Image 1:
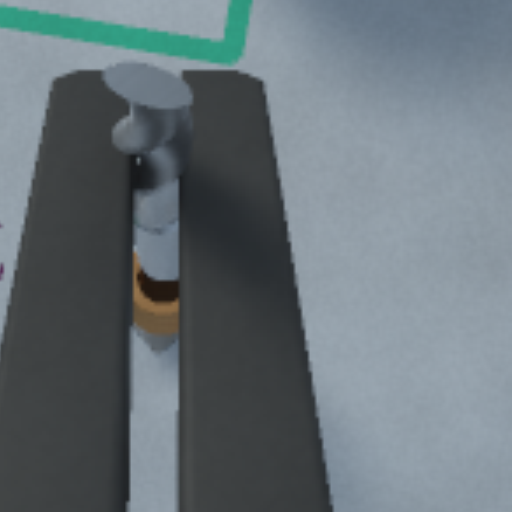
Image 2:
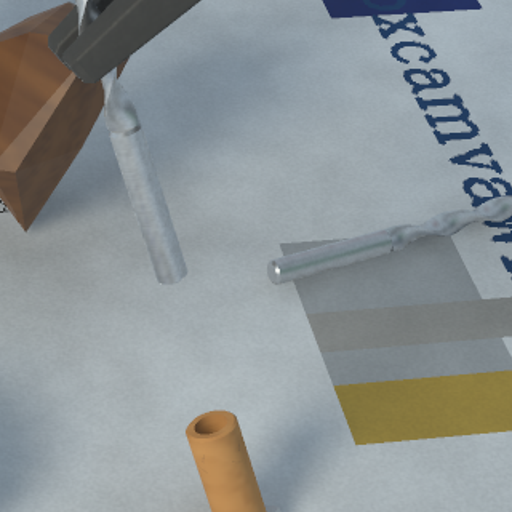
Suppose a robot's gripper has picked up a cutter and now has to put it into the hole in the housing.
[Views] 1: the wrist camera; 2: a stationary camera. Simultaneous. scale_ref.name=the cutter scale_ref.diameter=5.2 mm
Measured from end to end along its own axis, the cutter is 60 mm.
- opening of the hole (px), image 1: (163, 278)
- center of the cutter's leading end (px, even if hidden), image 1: (165, 254)
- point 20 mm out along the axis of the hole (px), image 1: (164, 251)
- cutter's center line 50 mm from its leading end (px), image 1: (152, 129)
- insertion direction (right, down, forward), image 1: [-0.02, 0.29, 0.96]
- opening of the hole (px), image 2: (210, 424)
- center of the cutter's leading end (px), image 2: (173, 277)
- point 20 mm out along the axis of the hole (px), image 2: (178, 323)
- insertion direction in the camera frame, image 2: [0.30, 0.82, 0.48]
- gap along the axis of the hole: 27.9 mm
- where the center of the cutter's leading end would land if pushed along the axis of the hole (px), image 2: (219, 420)
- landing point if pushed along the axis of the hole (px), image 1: (163, 291)

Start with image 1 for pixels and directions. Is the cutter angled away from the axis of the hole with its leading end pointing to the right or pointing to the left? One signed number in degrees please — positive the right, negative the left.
1
